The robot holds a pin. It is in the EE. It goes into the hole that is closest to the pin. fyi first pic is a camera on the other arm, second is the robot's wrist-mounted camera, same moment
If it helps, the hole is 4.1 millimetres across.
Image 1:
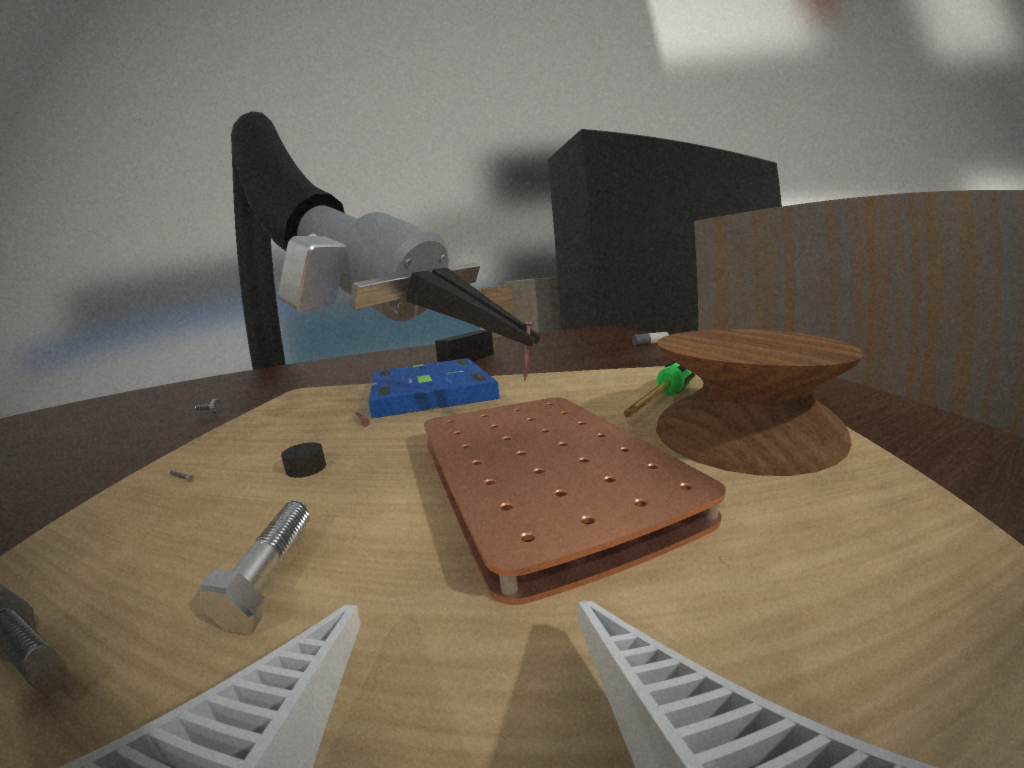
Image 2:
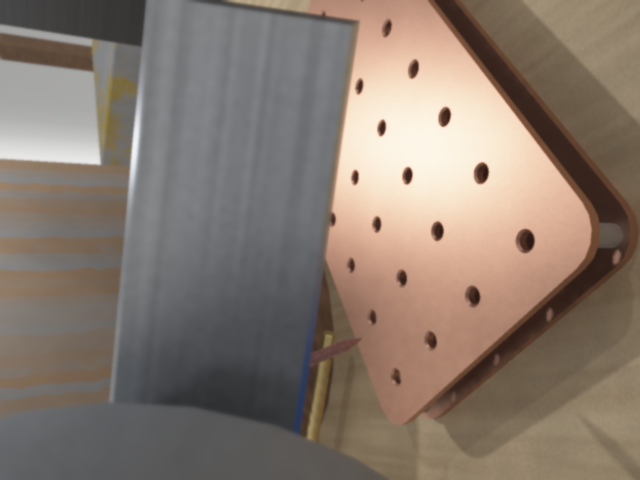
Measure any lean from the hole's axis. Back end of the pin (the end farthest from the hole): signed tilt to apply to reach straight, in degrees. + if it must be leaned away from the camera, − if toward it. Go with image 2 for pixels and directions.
-6°
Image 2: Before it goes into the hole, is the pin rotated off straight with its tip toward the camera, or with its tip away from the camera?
It's rotated with its tip toward the camera.
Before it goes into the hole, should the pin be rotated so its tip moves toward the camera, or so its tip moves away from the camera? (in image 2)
It should be rotated so its tip moves away from the camera.
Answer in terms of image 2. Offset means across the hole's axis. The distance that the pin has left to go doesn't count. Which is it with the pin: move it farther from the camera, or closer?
Move it closer to the camera, 5.5 mm.
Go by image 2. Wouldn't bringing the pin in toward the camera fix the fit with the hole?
Yes
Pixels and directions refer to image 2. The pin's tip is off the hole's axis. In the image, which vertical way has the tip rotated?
Up
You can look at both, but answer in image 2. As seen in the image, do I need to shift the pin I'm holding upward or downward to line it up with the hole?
downward
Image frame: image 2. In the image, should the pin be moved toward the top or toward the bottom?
Bottom
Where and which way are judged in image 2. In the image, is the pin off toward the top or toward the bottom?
Top
